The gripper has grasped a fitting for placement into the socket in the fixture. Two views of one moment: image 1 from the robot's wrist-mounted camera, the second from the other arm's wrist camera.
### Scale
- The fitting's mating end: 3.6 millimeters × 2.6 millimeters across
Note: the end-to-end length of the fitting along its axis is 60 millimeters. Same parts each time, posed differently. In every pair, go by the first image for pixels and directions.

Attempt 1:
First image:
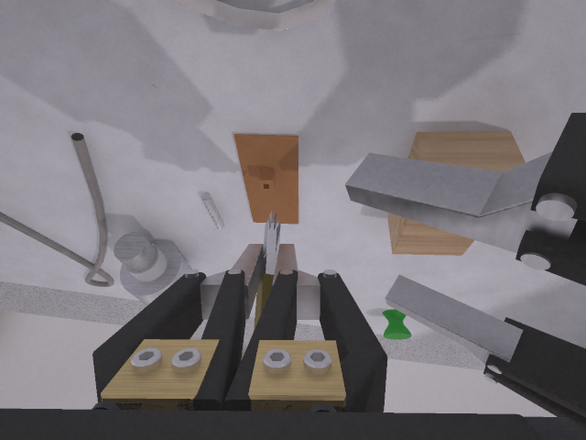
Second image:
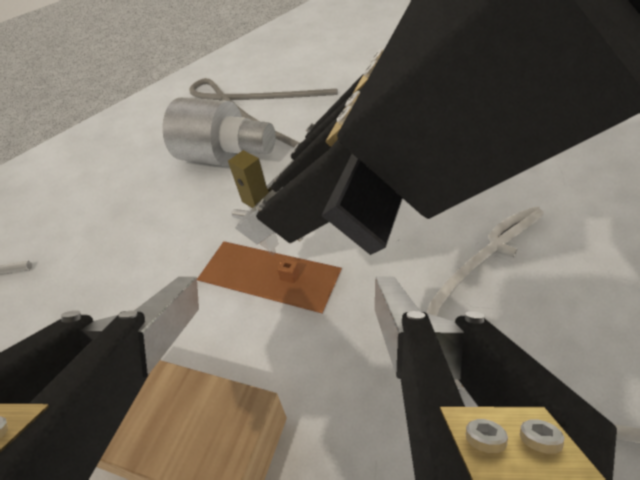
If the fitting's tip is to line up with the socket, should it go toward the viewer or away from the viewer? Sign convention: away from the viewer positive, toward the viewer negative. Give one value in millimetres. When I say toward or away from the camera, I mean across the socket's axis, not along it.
-3.3
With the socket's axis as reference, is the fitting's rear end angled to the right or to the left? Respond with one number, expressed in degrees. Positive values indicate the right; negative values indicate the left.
+3
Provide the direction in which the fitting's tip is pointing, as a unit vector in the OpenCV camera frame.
[0.01, -0.83, 0.55]
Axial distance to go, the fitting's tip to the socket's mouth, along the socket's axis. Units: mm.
14.2 mm

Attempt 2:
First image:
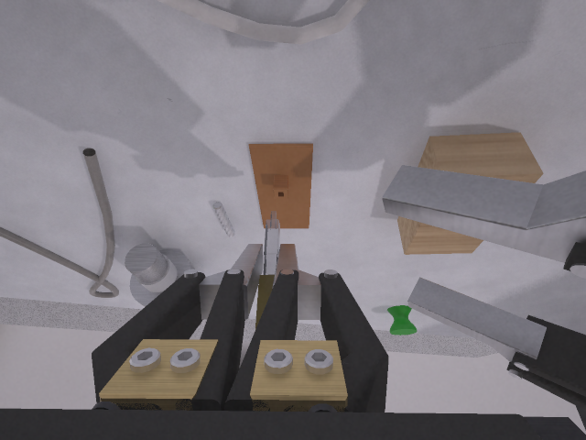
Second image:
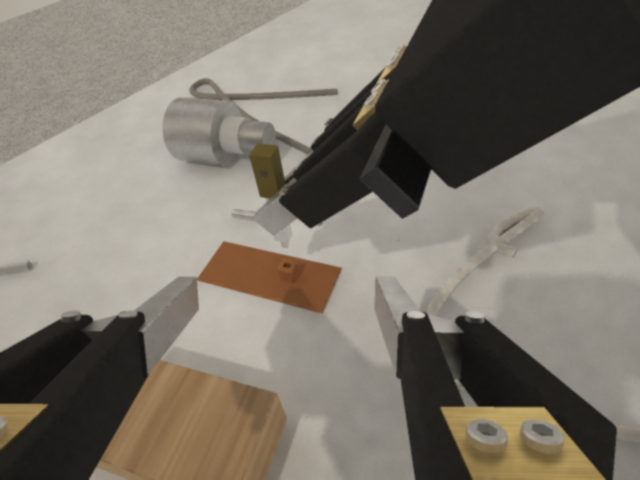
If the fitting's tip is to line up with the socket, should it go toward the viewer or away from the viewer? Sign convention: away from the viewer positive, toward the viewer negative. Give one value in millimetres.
-0.7
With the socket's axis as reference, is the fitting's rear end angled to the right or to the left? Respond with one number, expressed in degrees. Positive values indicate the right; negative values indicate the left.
0
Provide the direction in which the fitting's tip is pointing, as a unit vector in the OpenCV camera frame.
[0.01, -0.84, 0.54]
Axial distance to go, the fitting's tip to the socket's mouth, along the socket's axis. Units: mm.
11.7 mm

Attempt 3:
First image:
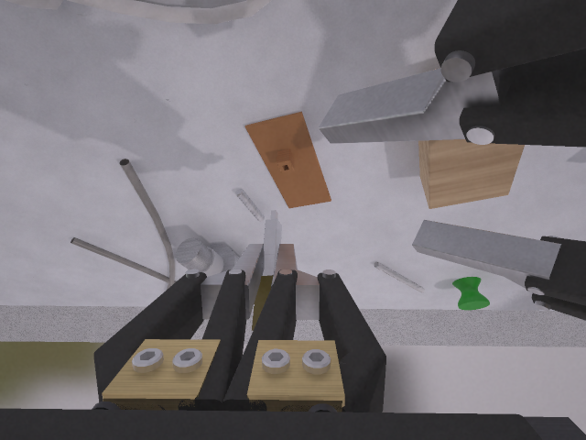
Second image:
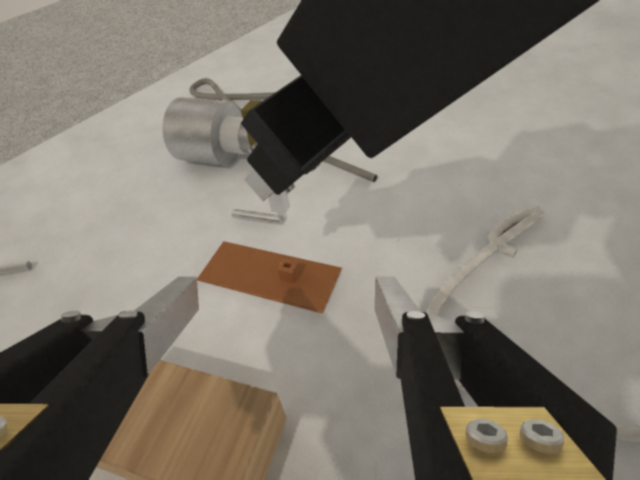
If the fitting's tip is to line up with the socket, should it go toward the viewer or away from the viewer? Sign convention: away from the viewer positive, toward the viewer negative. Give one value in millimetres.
-1.2
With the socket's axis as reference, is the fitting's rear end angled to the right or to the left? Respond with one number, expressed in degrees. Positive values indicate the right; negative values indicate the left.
-1
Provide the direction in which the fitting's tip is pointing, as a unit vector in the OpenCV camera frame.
[0.03, -0.86, 0.51]
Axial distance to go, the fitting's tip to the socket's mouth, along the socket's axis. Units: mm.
30.2 mm

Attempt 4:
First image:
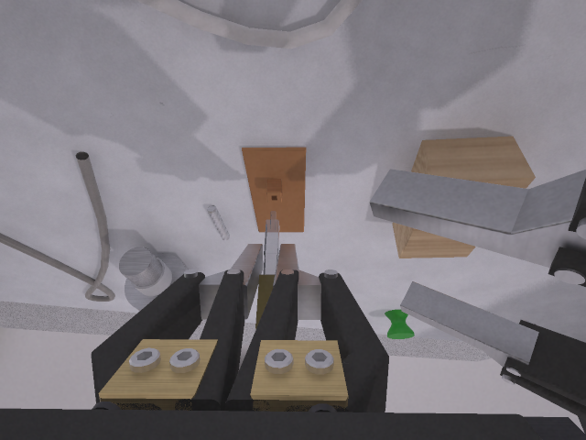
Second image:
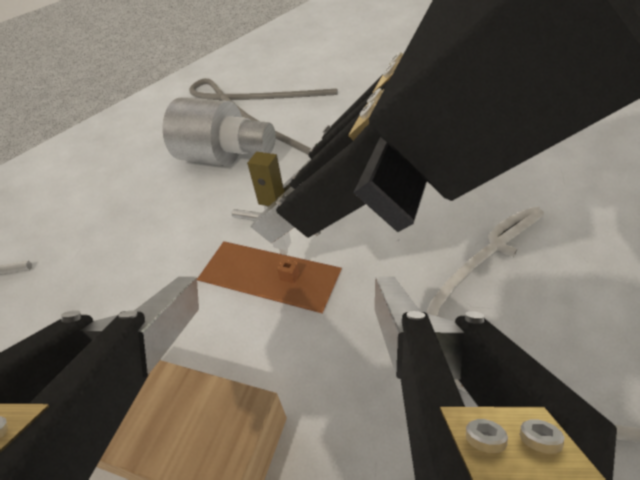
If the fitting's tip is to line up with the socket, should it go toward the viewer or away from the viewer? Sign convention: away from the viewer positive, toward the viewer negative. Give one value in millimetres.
0.0
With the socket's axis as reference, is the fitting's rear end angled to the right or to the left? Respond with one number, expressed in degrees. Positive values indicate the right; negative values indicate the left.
0
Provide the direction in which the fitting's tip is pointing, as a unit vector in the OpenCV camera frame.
[0.01, -0.83, 0.55]
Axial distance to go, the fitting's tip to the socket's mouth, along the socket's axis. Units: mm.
9.8 mm

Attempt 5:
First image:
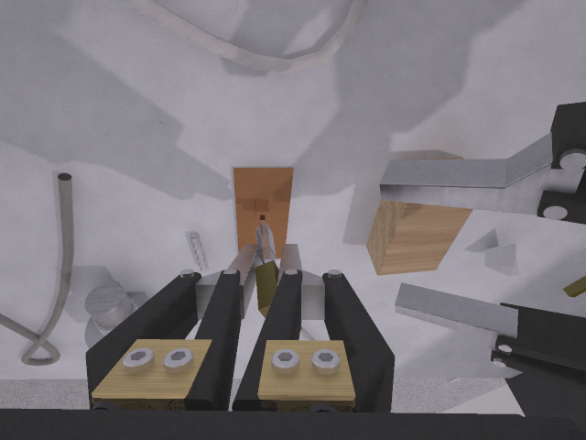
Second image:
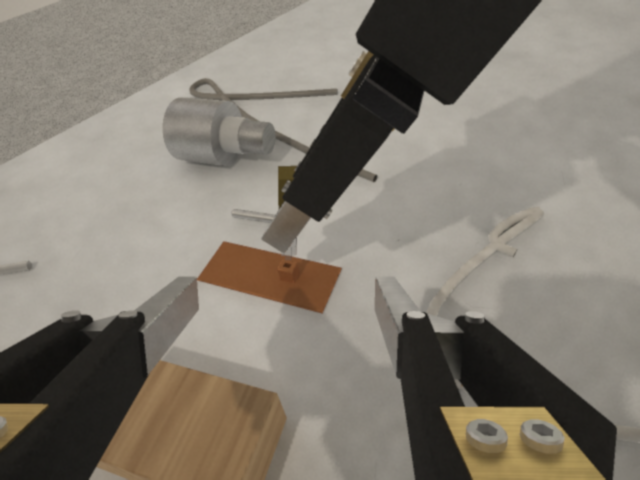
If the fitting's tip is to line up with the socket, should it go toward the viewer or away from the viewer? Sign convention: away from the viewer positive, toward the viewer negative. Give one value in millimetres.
+1.6
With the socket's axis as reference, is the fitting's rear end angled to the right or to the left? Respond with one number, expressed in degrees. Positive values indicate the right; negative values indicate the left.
+1
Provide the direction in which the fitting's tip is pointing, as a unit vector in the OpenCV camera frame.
[-0.15, -0.57, 0.81]
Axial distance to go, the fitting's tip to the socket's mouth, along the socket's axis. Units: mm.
5.9 mm
